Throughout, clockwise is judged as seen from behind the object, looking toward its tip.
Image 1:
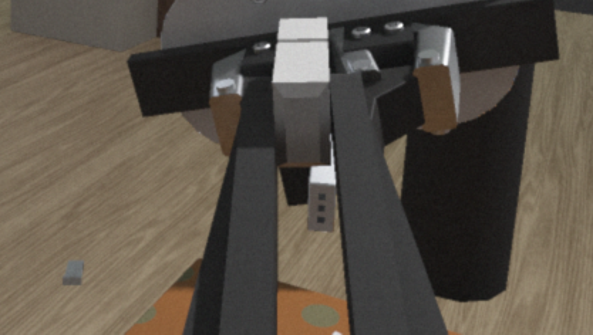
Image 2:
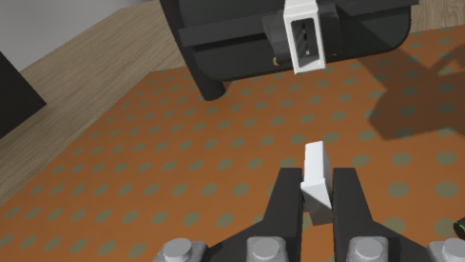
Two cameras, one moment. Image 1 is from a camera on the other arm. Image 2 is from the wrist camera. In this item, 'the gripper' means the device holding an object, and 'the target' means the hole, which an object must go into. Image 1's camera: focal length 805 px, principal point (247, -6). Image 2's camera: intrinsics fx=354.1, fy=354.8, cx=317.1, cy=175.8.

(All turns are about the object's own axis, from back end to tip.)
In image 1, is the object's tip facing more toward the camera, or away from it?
Toward

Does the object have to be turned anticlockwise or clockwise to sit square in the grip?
Clockwise

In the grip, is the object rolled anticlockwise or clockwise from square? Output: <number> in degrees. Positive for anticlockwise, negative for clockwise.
13.0
